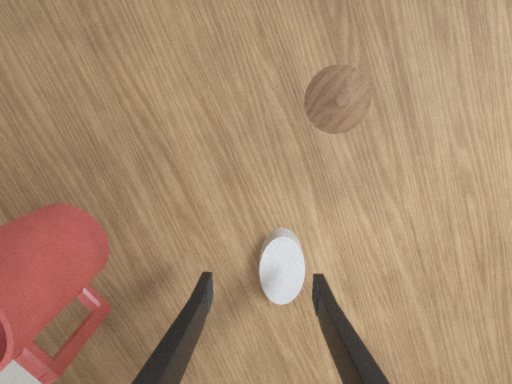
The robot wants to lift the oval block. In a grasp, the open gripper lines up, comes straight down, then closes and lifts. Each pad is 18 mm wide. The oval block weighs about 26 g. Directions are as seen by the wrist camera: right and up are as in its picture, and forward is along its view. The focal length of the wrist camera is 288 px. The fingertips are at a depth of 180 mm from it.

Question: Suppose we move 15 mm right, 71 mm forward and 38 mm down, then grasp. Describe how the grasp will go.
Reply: A finger catches its edge, and pushes it aside.

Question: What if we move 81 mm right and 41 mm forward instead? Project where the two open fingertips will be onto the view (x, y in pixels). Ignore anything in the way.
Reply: (325, 267) and (407, 268)

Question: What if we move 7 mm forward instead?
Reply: (215, 280) and (310, 282)

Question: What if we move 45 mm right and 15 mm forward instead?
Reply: (282, 277) and (375, 278)

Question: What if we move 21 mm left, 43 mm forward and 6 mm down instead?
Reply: (194, 273) and (274, 274)

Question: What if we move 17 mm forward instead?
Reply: (217, 276) and (308, 278)

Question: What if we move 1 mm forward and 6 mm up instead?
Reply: (213, 273) and (312, 275)

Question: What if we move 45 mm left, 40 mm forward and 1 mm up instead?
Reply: (162, 265) and (243, 267)

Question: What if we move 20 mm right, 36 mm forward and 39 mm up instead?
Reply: (246, 216) and (329, 217)
